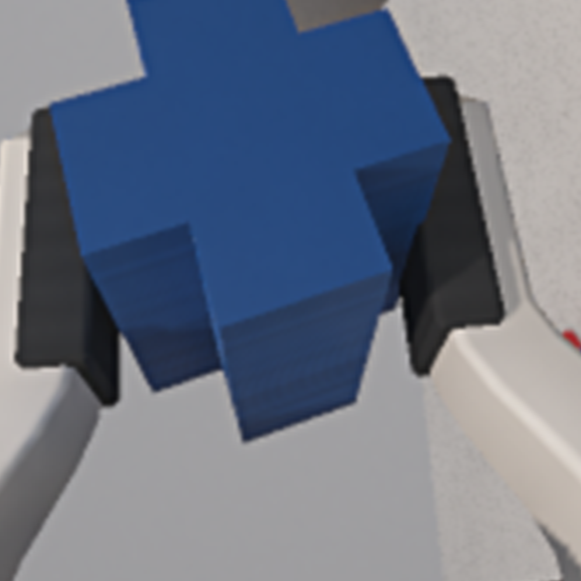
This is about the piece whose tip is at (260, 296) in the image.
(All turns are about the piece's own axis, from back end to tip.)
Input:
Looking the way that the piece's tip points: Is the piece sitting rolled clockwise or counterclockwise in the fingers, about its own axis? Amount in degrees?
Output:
13 degrees counterclockwise
